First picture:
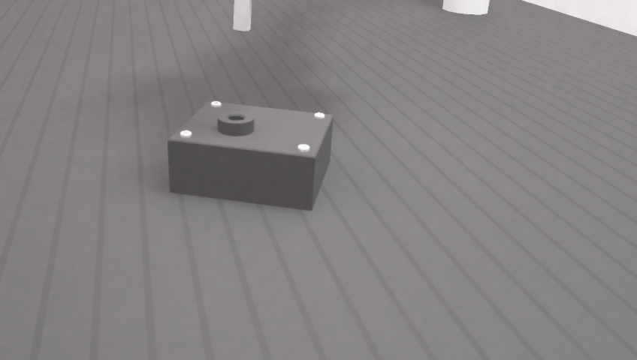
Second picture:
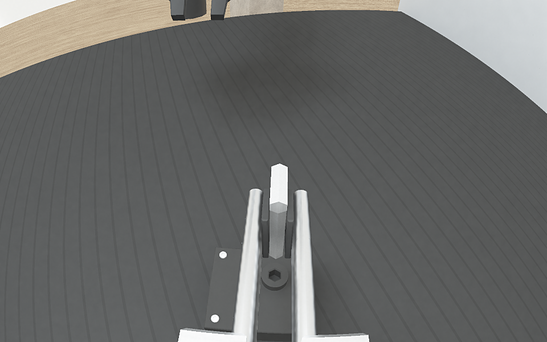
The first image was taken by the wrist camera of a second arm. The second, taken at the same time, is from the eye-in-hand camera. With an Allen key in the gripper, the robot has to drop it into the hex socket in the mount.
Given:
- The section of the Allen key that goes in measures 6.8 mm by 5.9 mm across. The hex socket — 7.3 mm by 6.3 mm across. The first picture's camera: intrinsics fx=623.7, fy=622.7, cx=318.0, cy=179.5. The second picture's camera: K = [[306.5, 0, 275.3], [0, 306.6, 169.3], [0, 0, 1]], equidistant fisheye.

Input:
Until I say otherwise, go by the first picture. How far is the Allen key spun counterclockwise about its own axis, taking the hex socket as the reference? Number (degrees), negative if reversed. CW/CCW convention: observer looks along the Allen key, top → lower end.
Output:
0.0
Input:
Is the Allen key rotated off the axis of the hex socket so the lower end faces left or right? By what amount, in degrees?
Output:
1.8 degrees left
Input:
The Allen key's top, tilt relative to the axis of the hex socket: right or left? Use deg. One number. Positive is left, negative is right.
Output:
-1.8
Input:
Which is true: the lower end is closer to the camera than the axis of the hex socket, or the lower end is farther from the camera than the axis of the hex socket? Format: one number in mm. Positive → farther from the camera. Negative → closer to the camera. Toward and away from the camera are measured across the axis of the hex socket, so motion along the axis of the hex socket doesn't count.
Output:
3.6
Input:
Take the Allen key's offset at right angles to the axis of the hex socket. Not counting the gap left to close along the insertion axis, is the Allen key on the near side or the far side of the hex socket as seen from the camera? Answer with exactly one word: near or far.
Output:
far
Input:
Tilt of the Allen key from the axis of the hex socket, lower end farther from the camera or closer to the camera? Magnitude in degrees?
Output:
0.3 degrees farther
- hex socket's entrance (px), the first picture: (235, 117)
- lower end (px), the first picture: (241, 30)
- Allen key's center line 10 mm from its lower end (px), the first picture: (242, 3)
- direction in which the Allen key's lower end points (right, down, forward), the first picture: [-0.09, 0.90, 0.43]
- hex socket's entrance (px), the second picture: (274, 274)
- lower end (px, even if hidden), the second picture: (276, 252)
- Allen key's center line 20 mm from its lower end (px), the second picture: (277, 229)
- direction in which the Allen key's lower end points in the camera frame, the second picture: [-0.02, 0.68, 0.73]
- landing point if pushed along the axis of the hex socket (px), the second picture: (272, 281)
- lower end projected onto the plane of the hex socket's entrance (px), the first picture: (241, 114)
